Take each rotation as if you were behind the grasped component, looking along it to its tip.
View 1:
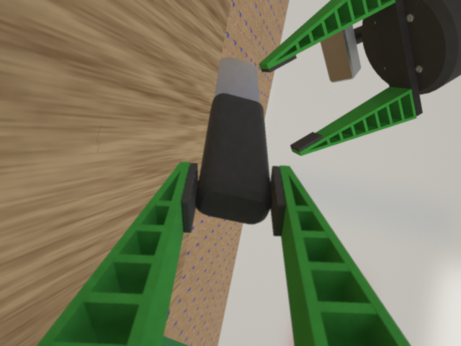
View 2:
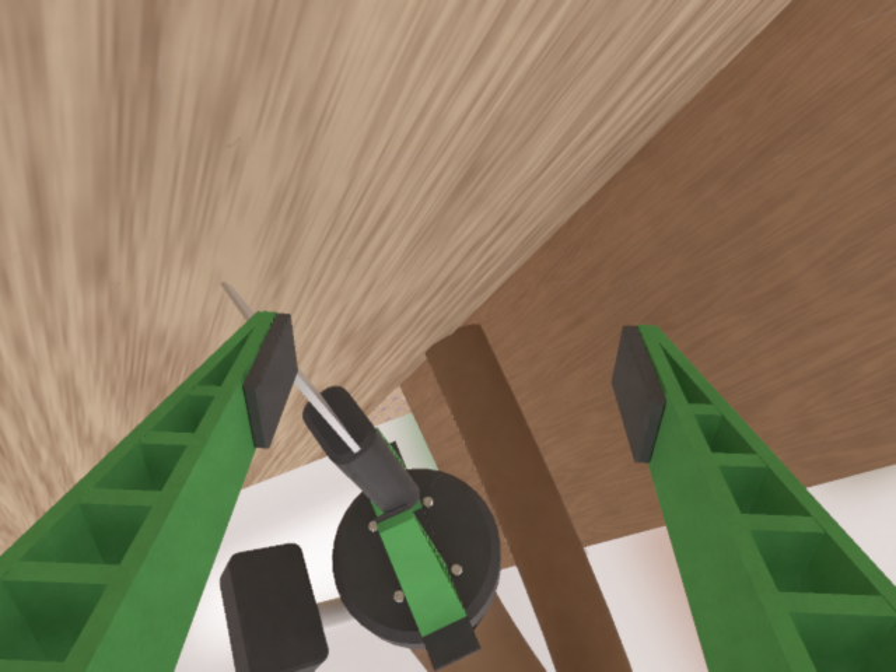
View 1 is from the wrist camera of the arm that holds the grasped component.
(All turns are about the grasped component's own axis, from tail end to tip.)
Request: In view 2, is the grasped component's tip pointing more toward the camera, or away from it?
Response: Toward

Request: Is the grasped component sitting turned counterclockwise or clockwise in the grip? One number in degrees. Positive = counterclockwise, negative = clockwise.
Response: -14

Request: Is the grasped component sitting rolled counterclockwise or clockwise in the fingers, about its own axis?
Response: Clockwise
